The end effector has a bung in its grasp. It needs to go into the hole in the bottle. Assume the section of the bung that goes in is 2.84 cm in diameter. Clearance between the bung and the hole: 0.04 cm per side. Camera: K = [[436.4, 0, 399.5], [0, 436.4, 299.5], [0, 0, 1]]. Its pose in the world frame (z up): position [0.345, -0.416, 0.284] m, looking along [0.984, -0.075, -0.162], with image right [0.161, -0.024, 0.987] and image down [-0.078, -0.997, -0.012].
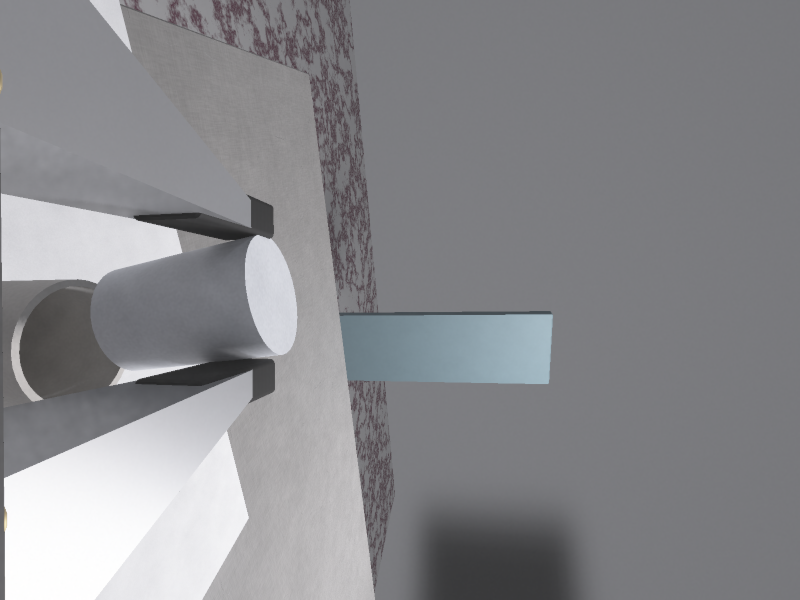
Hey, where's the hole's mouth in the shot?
[79, 345]
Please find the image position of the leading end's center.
[132, 319]
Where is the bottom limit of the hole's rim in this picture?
[76, 405]
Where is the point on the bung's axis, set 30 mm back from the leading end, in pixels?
[242, 300]
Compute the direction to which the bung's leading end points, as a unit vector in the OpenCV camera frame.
[-0.98, 0.17, 0.11]
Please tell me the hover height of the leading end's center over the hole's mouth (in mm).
9.1 mm
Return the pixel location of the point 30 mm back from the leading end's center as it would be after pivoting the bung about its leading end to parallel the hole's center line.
[240, 318]
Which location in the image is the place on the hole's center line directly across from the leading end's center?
[112, 345]
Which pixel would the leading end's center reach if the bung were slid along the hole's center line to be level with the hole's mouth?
[101, 319]
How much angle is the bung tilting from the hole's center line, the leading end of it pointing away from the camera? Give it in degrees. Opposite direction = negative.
-2
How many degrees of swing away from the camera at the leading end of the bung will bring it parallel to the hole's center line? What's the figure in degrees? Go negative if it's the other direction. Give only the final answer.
+2
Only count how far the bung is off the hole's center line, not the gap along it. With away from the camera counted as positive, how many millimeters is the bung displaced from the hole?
6.2 mm
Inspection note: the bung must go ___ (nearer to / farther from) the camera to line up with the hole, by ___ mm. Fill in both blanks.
Nearer to, 6.2 mm
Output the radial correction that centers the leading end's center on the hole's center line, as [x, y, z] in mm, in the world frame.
[-7.1, -5.5, 0.0]
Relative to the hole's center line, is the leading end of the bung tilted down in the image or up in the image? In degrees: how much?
Down, 9 deg
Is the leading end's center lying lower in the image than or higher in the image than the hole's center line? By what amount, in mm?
Higher, 6.4 mm
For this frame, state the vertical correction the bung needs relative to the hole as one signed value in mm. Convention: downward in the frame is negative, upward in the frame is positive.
-6.4 mm
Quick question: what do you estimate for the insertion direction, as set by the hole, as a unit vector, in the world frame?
[0.00, 0.00, -1.00]
